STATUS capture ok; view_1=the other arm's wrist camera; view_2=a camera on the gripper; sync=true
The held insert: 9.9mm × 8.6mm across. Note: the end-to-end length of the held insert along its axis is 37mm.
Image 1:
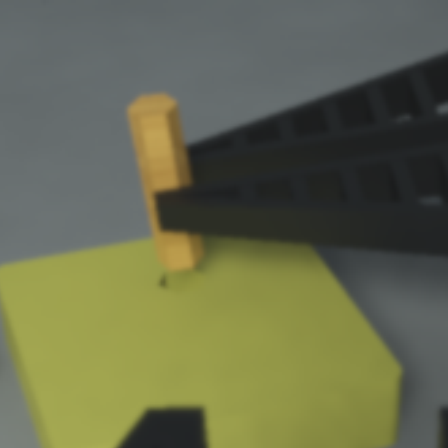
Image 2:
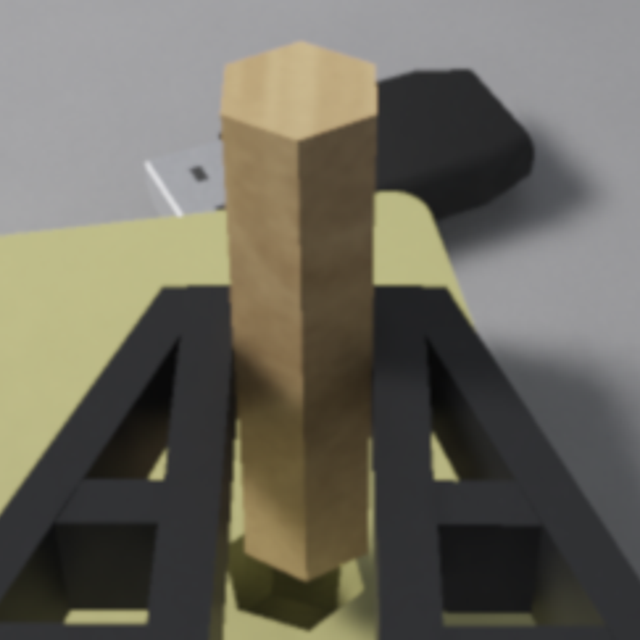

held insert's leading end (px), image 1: (181, 257)
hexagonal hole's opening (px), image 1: (183, 280)
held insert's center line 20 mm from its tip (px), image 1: (166, 179)
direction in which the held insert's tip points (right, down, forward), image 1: [0.08, 0.73, 0.68]
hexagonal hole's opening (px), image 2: (293, 568)
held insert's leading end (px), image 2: (307, 526)
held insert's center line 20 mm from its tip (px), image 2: (303, 314)
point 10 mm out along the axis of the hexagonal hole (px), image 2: (300, 486)
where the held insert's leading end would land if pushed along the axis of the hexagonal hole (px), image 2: (303, 568)
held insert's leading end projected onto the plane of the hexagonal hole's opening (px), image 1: (182, 278)
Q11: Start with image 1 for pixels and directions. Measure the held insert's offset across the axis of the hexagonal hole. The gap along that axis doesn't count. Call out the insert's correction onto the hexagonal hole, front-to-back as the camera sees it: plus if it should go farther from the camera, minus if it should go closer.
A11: -0.8 mm
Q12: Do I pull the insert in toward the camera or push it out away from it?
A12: Pull it in toward the camera, 0.8 mm.
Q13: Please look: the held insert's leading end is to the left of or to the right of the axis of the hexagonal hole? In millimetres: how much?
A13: 0.1 mm left
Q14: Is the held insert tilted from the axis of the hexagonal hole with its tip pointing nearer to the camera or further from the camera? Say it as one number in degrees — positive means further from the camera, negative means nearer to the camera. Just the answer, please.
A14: 4
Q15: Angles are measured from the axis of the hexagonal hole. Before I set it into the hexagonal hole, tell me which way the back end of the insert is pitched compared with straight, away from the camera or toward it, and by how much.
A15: Toward the camera by 4°
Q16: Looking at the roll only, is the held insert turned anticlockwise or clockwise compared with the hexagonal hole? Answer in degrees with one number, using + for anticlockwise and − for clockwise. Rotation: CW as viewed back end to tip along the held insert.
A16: -14
